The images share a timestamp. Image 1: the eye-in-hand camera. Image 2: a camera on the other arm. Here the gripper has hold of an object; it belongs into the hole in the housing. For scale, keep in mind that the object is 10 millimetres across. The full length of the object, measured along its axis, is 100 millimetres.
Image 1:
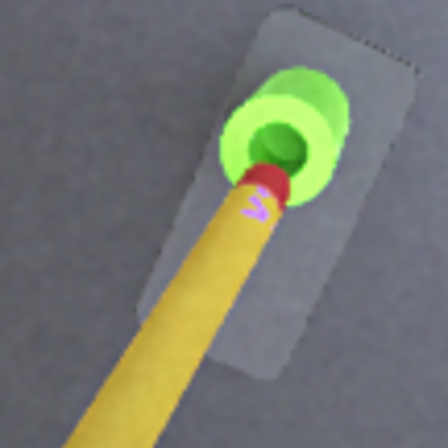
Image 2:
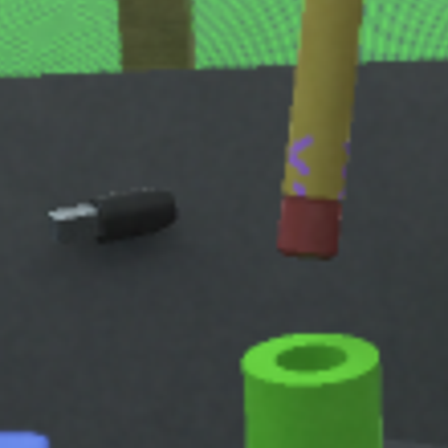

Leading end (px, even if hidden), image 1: (267, 184)
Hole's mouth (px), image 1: (278, 151)
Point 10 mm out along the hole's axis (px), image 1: (271, 161)
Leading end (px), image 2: (306, 257)
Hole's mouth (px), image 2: (311, 358)
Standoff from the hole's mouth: 16 mm
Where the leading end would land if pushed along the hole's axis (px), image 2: (310, 351)
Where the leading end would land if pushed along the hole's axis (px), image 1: (278, 166)

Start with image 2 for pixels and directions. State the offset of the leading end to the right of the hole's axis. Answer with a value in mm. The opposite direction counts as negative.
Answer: 0

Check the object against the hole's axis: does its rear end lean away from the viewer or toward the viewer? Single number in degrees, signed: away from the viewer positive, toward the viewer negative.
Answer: 15

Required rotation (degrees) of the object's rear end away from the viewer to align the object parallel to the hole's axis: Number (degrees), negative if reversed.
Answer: -15

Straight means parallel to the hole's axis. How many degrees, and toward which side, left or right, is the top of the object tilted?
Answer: 9 degrees, right

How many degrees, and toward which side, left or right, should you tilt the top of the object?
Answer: 9 degrees, left

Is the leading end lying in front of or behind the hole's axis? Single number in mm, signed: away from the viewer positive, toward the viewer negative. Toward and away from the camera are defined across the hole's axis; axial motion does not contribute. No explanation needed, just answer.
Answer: 3

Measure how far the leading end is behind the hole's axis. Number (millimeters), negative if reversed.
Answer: 3

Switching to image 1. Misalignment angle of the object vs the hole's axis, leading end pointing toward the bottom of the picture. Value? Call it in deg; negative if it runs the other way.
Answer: -15

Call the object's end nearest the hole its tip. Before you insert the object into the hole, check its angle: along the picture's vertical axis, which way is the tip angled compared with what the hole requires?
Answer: Up

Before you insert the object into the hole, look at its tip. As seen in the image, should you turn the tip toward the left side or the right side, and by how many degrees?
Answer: The left side, 9 degrees

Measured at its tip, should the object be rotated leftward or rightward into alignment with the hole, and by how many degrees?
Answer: Leftward, 9°

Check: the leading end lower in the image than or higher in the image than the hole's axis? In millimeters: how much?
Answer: Lower, 3 mm

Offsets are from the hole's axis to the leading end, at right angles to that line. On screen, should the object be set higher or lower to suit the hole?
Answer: higher
